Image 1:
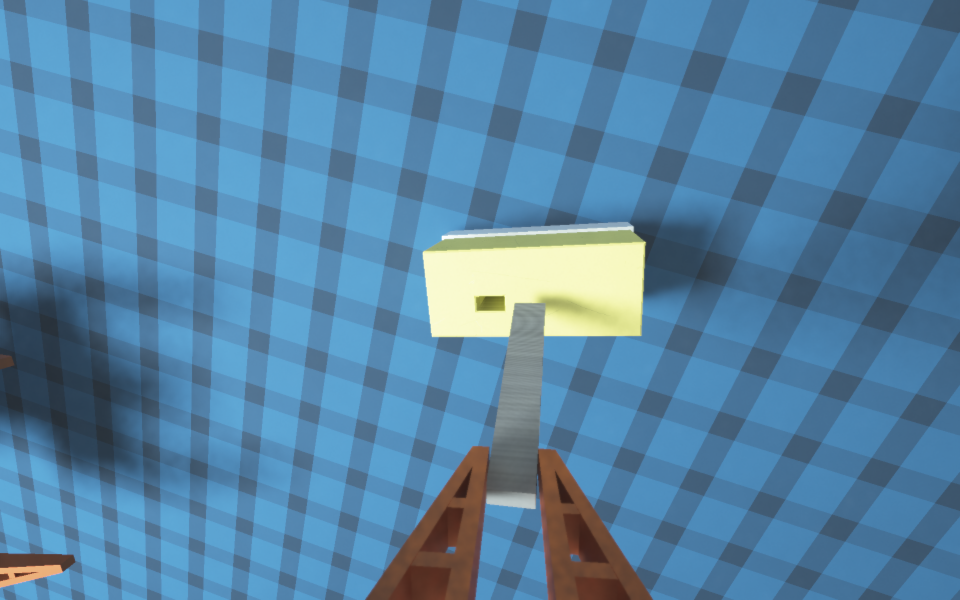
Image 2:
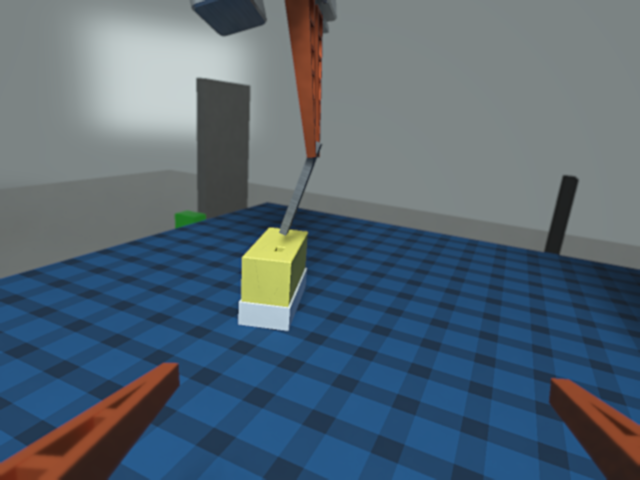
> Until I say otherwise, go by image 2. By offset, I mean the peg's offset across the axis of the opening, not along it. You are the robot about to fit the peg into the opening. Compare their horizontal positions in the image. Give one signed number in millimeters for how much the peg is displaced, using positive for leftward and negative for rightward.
-2.5 mm
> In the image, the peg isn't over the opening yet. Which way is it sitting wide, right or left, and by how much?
Right, 2.5 mm
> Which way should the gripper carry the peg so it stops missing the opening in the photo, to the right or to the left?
It should carry it to the left.
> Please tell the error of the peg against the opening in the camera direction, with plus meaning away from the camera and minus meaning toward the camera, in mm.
+14.2 mm
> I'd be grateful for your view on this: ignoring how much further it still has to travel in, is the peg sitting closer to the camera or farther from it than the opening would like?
farther
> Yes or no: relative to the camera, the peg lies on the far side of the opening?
Yes
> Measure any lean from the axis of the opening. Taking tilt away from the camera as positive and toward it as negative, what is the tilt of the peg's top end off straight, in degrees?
-4°
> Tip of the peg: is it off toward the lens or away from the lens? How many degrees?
Away from the lens, 4°
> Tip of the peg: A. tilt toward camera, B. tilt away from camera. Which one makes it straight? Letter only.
A
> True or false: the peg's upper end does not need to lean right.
true
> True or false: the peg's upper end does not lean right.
false
